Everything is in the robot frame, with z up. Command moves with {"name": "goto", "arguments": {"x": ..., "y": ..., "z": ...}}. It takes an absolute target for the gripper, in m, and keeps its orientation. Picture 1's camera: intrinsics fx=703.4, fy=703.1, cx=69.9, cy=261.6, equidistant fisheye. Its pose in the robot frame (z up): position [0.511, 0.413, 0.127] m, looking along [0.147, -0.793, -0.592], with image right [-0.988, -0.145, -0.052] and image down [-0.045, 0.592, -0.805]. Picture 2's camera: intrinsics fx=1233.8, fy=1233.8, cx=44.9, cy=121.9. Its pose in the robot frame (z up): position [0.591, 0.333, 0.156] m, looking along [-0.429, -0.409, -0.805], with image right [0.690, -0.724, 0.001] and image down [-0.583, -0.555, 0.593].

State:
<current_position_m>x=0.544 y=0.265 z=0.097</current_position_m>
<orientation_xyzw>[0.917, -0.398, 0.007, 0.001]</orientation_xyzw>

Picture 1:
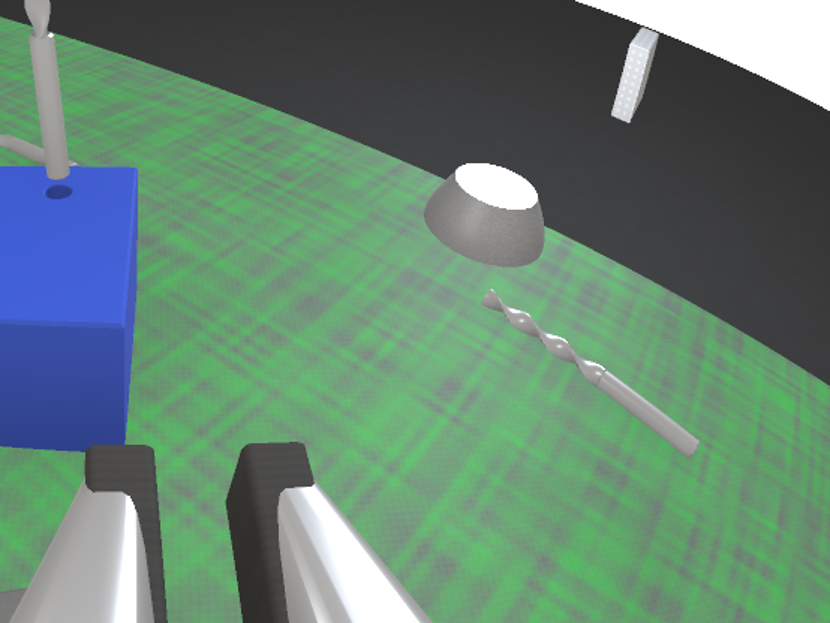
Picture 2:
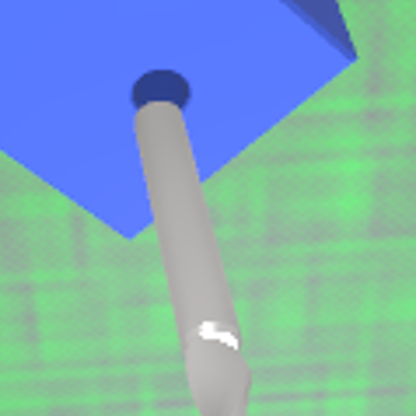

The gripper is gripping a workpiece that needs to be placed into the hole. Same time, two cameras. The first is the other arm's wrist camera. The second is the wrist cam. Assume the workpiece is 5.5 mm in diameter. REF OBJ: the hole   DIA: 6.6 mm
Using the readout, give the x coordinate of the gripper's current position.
0.544 m
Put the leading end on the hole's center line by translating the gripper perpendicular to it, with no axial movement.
{"name": "goto", "arguments": {"x": 0.545, "y": 0.265, "z": 0.097}}
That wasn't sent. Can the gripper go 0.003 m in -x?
{"name": "goto", "arguments": {"x": 0.541, "y": 0.265, "z": 0.097}}
